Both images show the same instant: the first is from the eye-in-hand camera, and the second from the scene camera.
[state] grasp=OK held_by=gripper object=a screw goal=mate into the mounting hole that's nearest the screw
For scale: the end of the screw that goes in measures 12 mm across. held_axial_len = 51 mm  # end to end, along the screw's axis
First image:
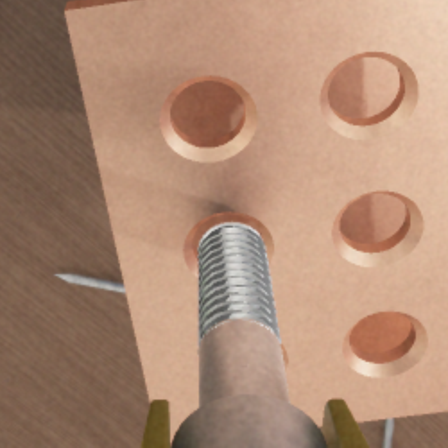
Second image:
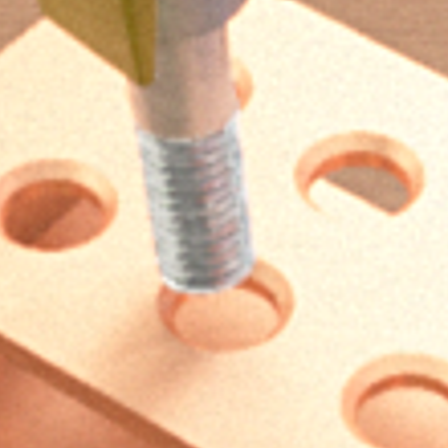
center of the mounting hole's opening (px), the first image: (228, 250)
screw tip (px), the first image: (231, 250)
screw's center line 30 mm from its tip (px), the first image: (242, 384)
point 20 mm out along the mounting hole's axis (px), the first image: (240, 335)
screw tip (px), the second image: (206, 262)
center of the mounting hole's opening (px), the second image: (225, 301)
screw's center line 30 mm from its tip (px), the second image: (178, 67)
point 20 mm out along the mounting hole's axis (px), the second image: (223, 177)
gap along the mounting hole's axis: 4 mm
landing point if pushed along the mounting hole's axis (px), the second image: (206, 286)
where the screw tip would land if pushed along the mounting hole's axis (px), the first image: (229, 234)
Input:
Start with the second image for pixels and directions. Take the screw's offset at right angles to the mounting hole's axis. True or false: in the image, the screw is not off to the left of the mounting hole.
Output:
False
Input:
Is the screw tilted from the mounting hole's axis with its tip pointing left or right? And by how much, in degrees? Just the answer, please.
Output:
right, 5 deg
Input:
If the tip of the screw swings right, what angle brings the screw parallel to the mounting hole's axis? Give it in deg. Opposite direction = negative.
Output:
-5
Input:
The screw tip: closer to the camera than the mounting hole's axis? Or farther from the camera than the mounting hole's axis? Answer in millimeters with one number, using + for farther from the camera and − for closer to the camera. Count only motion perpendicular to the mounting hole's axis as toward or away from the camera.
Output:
2
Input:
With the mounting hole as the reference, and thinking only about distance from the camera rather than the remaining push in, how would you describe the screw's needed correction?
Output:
Closer to the camera
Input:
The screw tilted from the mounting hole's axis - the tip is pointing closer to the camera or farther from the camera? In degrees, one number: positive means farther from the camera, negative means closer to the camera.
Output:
-1
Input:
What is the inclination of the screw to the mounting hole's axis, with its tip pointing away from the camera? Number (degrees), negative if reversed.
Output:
-1
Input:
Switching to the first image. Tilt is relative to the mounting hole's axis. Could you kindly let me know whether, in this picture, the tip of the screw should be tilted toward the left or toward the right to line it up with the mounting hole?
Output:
The tip should be tilted toward the left.
